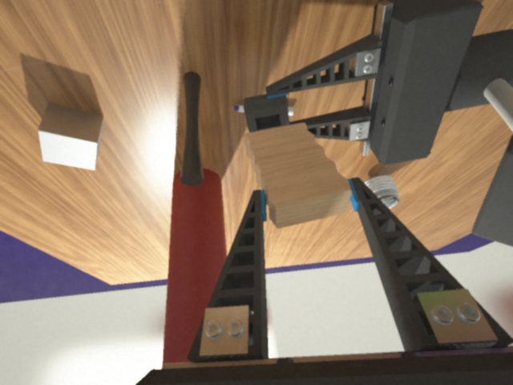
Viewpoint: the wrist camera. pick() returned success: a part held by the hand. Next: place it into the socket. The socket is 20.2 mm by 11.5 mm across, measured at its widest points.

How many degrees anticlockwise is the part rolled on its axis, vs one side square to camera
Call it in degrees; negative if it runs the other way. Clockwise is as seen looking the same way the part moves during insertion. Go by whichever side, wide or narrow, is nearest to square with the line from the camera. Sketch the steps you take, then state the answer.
Across its tip, its midline runs from (260, 135) to (283, 131)
Square to the camera, that would run from (261, 139) to (282, 127)
So it's rolled about 23° clockwise
=> -23
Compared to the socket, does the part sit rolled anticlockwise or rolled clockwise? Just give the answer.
Clockwise
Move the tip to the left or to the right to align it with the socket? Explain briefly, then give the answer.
Tip at (272, 133), socket at (268, 122)
Gap along the axis ≈ 18.4 mm
Pushed straight in, it lands at (270, 121)
Its miss has a component of 2.1 px to the right
Scale that way ≈ 1.23 px/mm
Offset = 2.1 / 1.23 = 1.7 mm
=> Left
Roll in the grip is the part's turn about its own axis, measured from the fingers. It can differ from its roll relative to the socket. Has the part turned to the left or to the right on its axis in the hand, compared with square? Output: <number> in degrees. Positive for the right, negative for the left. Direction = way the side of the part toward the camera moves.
6
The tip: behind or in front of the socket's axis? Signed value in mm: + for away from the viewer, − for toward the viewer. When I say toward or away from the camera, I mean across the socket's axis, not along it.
-0.8
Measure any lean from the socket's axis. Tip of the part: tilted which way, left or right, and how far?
10° to the left
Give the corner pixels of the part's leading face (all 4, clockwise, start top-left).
(260, 129), (283, 125), (283, 136), (260, 141)
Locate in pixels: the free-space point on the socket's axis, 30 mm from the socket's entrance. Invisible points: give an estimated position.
(271, 143)
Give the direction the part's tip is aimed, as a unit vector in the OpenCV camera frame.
[-0.23, -0.67, 0.71]
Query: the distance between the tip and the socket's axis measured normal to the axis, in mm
1.9 mm
